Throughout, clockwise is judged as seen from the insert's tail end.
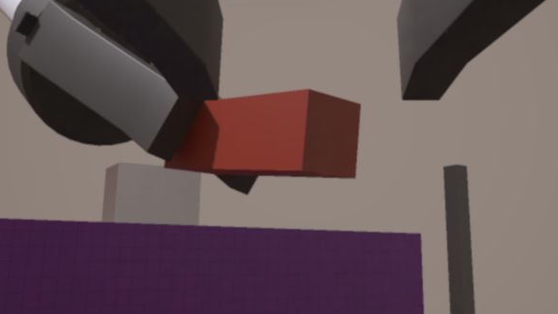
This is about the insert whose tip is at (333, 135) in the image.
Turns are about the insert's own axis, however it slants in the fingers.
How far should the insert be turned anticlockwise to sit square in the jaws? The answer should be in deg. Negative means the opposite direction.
+13
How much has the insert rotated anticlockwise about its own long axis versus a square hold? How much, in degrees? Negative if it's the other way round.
-13
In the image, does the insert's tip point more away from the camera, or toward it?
toward
